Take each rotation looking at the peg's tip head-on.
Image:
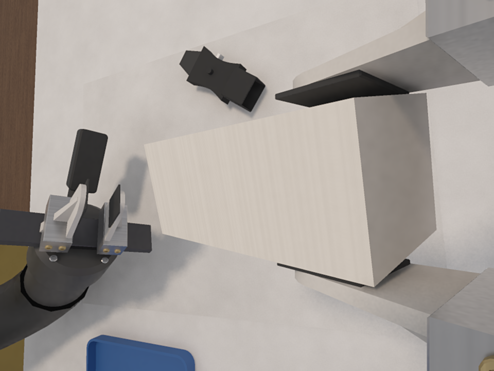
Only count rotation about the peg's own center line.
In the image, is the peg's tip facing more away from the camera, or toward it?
away

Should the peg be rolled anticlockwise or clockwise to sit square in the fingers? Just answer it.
anticlockwise
